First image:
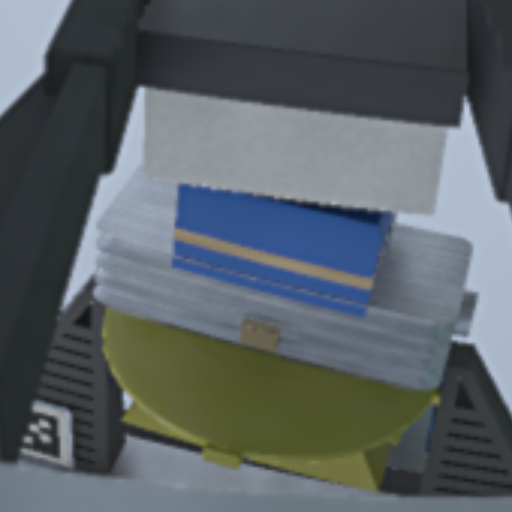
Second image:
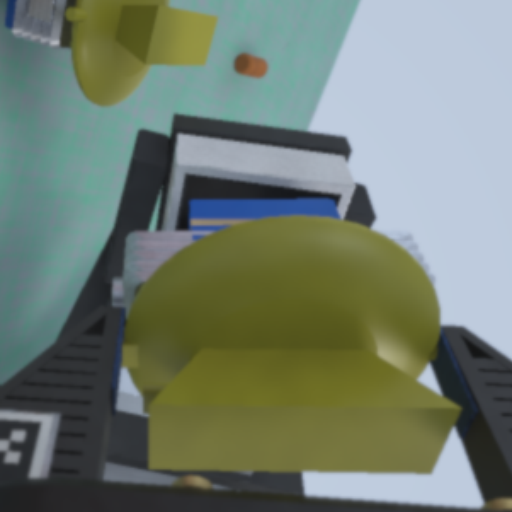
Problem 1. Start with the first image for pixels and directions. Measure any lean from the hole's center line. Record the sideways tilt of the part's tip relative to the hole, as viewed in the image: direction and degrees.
Right, 3°
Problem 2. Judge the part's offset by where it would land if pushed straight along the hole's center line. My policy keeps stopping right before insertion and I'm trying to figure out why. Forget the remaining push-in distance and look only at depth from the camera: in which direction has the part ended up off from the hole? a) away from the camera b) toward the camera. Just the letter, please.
a
